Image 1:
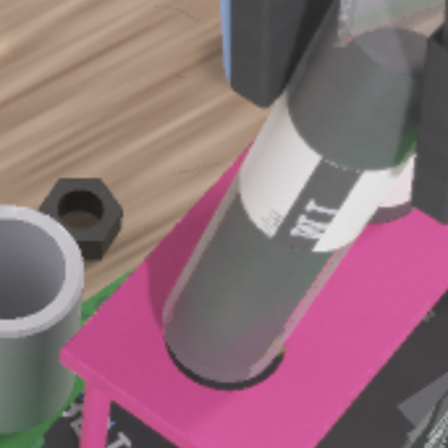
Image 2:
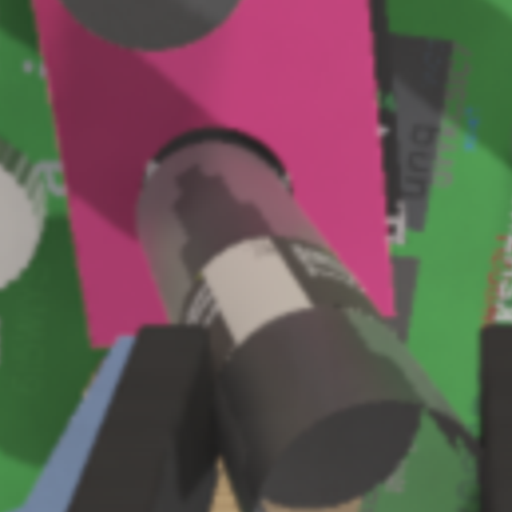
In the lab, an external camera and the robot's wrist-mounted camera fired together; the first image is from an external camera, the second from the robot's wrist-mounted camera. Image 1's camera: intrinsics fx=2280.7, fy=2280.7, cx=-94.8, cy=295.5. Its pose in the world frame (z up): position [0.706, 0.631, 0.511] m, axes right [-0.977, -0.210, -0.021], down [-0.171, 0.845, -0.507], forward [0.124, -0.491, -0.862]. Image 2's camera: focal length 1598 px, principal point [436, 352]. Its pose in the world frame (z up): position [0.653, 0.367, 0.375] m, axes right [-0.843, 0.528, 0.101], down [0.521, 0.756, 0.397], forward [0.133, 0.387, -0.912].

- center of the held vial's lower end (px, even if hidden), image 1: [219, 329]
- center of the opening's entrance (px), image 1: [225, 336]
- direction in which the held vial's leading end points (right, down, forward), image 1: [-0.14, 0.44, 0.89]
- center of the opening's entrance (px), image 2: [217, 200]
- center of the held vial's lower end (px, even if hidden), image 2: [211, 215]
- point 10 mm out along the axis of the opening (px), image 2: [215, 223]
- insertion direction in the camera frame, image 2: [-0.10, -0.40, 0.91]
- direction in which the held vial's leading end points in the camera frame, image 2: [-0.27, -0.33, 0.91]
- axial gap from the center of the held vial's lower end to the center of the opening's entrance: 3.2 mm
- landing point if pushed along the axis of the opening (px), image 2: [212, 208]
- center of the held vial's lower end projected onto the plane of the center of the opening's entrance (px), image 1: [217, 338]
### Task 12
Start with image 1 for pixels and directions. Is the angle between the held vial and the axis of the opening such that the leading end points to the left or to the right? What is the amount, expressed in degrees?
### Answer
left, 10°
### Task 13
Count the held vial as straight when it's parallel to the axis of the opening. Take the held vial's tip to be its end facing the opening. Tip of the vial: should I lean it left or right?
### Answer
Right.
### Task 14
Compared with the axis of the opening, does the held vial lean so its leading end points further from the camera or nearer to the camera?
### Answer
further
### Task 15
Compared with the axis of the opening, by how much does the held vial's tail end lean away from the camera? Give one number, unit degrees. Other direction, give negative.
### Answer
-2
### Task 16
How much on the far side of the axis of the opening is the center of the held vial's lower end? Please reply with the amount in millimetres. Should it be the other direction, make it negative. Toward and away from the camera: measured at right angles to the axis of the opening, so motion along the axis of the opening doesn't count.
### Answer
-0.6
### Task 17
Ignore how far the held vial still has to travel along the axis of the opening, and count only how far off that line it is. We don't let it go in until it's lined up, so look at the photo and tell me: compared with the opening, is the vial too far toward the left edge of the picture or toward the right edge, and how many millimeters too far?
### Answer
Toward the left edge, 1.3 mm
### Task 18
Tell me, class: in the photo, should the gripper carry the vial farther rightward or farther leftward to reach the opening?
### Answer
It should carry it farther rightward.
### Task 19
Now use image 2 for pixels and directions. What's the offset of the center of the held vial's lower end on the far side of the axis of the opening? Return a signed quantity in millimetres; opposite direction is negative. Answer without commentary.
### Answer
+1.2
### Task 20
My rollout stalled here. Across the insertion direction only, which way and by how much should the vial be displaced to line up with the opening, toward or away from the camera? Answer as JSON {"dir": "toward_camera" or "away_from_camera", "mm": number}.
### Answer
{"dir": "toward_camera", "mm": 1.2}
